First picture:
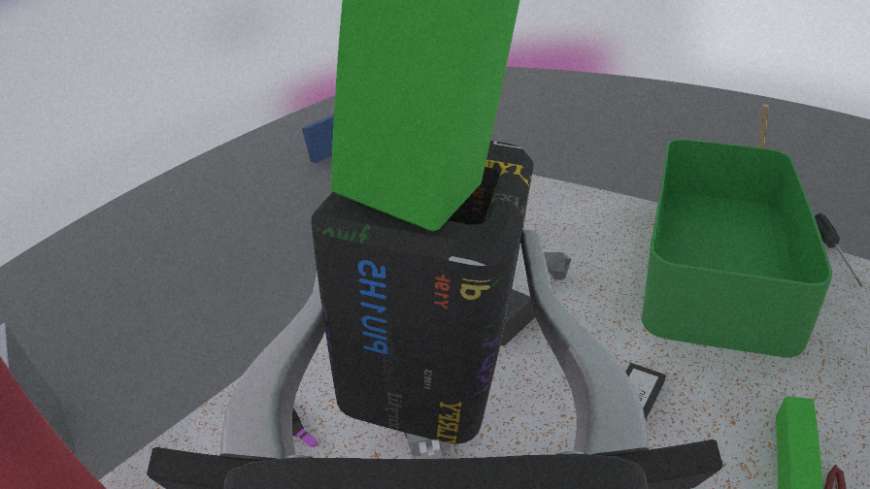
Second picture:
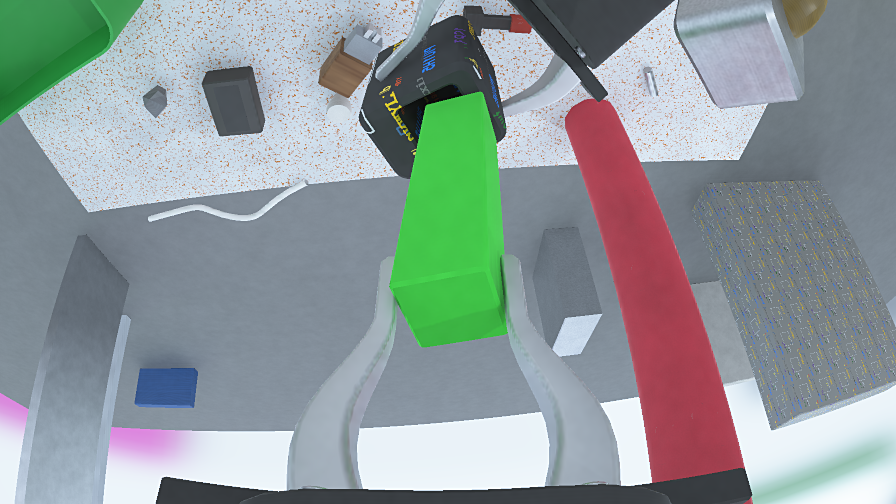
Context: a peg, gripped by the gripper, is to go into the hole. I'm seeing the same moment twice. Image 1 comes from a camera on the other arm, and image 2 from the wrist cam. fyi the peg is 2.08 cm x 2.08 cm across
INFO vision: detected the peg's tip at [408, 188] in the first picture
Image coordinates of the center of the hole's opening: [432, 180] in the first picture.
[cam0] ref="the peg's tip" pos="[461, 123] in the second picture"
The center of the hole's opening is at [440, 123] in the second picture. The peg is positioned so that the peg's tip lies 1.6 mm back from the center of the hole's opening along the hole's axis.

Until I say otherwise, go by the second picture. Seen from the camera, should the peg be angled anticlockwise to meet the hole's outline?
Yes
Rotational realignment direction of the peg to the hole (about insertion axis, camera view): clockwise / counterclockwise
counterclockwise
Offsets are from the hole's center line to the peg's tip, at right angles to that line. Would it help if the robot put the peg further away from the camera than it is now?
Yes
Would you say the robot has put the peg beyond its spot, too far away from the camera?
No
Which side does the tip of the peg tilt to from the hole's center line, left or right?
right
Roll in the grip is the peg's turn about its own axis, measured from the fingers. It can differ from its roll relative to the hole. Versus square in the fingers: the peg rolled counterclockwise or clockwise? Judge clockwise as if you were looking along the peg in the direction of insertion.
counterclockwise
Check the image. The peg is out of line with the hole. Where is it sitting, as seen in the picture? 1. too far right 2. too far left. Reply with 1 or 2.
1
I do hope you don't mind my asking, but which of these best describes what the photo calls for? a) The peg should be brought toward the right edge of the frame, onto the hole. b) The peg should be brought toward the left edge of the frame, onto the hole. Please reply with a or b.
b
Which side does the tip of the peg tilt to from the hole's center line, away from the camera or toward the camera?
away
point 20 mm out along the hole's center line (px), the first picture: [438, 81]
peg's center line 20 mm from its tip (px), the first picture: [423, 83]
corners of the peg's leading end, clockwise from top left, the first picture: [334, 192], [389, 154], [476, 185], [433, 232]
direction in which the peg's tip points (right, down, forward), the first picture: [-0.14, 0.80, 0.59]
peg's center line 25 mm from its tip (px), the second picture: [459, 156]
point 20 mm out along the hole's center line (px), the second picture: [439, 153]
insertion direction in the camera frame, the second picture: [-0.01, -0.70, 0.72]
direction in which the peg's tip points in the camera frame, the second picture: [0.05, -0.64, 0.77]
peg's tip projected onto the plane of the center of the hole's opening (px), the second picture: [461, 121]
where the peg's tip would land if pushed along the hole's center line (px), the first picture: [408, 196]
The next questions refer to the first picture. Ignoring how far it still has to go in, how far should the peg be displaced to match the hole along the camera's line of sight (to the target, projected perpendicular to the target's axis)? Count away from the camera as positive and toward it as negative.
+6.2 mm
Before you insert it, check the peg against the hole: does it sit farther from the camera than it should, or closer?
Closer
